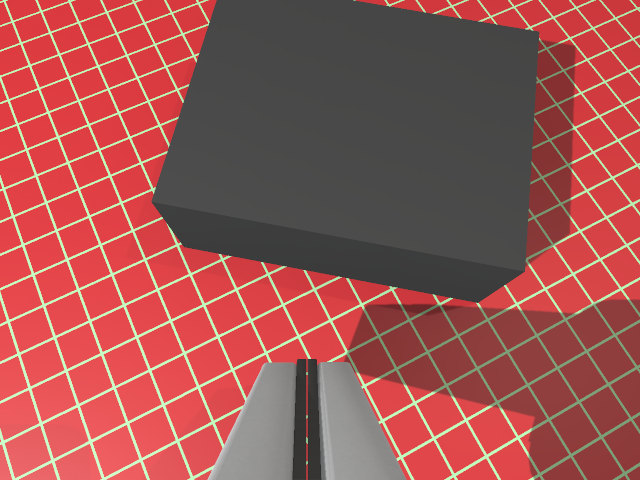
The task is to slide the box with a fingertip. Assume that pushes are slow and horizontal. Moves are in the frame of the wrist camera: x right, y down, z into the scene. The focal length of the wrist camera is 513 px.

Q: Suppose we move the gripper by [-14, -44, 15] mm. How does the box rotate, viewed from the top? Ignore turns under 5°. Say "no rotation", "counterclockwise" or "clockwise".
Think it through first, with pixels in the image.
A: The push goes from [306, 388] to [248, 181].
In the image, it goes mostly up.
The center of mass is at [353, 144]. Projected to the push's height, it's at [356, 127].
The push's line passes left of the center of mass.
Pushing up, left of the center of mass, turns it clockwise.
Answer: clockwise

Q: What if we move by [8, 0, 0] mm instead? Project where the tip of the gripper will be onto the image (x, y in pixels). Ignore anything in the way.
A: [343, 388]

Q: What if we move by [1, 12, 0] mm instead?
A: [312, 444]
